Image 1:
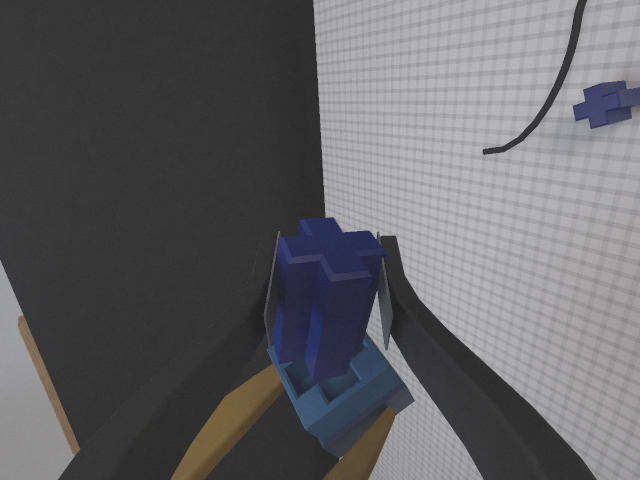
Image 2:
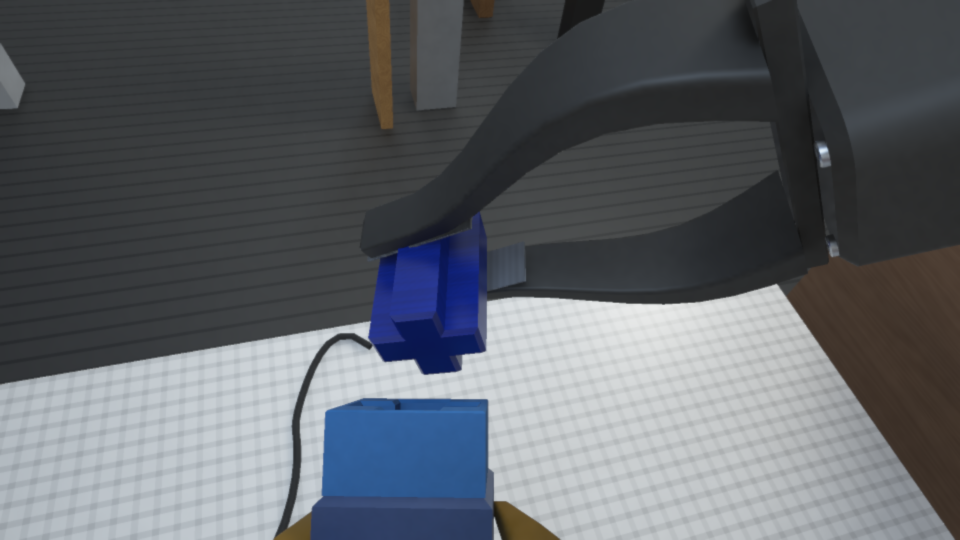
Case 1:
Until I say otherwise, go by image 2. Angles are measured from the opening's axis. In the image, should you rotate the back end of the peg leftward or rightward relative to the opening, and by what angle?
Leftward, 3°

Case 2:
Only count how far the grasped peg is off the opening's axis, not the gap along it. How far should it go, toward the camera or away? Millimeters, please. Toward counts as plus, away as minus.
+0.8 mm

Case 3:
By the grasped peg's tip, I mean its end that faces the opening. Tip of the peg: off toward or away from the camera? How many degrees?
Toward, 31°

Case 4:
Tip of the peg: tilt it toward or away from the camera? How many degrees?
Away, 31°

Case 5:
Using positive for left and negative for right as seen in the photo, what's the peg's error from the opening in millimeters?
-2.6 mm
